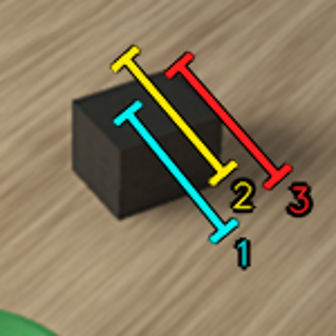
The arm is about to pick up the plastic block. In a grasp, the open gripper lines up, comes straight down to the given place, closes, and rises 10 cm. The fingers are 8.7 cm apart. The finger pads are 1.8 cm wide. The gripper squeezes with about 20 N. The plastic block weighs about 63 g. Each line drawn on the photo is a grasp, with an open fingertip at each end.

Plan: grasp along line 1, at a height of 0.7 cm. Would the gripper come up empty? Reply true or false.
false
